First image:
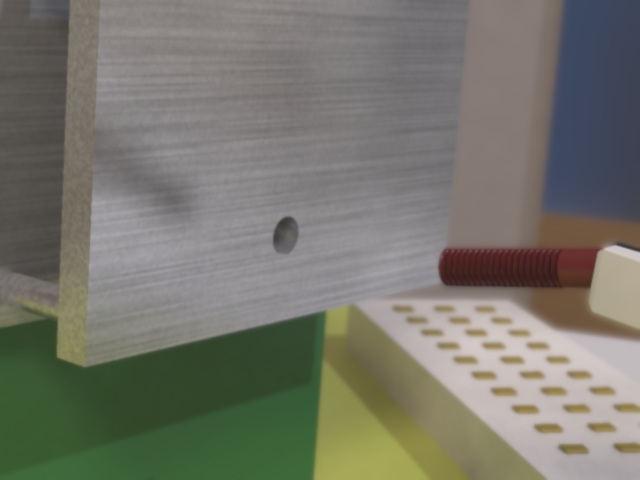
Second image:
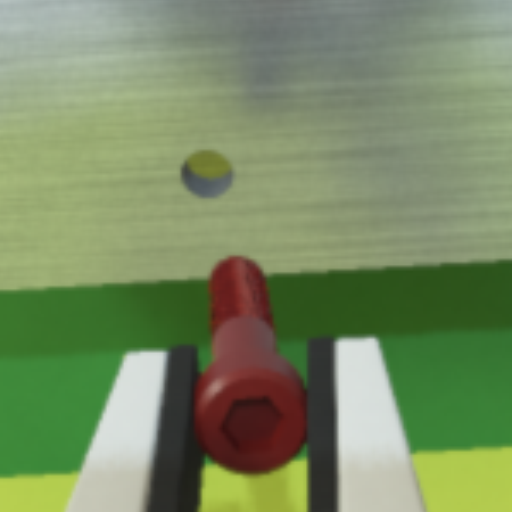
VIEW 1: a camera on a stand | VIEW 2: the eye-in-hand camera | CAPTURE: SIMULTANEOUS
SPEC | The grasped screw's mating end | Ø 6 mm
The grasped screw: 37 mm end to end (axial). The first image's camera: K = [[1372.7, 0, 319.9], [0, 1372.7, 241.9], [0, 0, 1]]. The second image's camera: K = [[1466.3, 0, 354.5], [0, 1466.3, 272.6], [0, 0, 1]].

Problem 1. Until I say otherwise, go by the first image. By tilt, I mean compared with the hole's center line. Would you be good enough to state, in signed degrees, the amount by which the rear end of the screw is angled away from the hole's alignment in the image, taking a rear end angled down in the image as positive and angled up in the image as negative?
-11°
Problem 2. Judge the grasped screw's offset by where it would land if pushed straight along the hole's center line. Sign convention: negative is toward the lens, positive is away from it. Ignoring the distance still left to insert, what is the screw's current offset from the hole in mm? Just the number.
4.8
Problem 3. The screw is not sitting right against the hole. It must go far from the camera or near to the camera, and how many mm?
Near to the camera, by 4.8 mm.
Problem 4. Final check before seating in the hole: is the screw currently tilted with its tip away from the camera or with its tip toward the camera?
It is tilted with its tip 3° toward the camera.
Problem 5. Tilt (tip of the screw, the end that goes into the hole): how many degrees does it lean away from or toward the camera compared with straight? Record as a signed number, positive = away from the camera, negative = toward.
-3°
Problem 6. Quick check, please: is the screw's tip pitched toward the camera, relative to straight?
Yes
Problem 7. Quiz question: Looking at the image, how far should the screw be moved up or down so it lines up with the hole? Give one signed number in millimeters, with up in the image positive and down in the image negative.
-0.8 mm
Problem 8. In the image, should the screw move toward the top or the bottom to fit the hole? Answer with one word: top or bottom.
bottom
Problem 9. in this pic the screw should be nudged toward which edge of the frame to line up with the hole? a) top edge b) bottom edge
b
